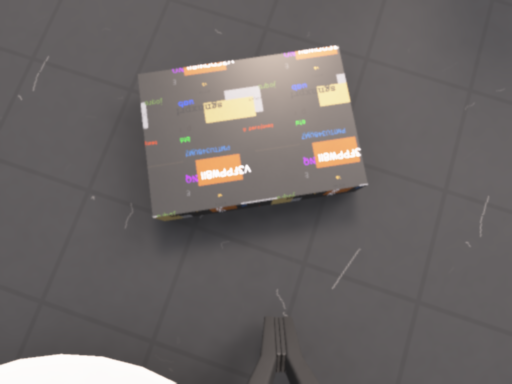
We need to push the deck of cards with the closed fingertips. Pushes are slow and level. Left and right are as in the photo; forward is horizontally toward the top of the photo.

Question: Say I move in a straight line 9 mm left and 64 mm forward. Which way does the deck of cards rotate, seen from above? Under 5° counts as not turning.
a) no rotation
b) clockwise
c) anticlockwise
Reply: a

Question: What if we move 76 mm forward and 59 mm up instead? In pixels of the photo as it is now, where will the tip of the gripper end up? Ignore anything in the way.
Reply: (288, 95)

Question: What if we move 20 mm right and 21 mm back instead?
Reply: (326, 379)

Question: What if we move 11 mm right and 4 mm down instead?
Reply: (301, 322)
